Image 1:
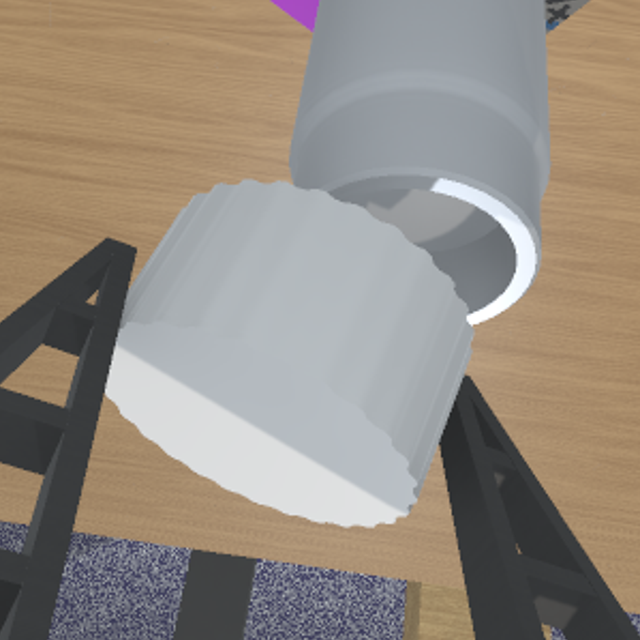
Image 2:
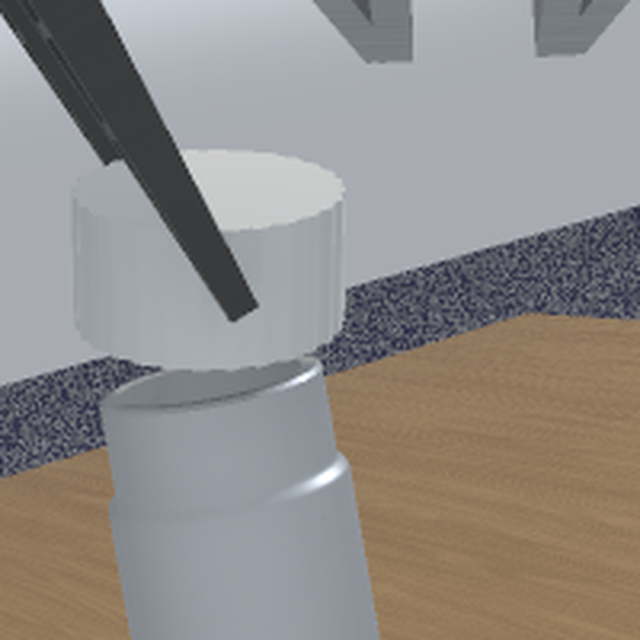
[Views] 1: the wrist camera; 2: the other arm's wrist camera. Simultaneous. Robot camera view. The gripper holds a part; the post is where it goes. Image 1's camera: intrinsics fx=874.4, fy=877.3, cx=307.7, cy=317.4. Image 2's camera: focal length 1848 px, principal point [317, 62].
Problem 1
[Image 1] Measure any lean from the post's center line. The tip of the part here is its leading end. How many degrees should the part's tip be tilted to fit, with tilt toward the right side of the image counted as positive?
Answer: -15°
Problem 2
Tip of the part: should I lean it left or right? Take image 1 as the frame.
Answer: Left.
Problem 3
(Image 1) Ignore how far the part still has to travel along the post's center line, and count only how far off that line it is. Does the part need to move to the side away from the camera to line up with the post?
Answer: Yes
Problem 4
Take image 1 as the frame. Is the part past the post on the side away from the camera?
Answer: No
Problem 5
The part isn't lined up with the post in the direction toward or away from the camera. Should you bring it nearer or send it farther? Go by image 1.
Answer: Farther
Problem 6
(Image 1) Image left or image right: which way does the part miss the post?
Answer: Image left
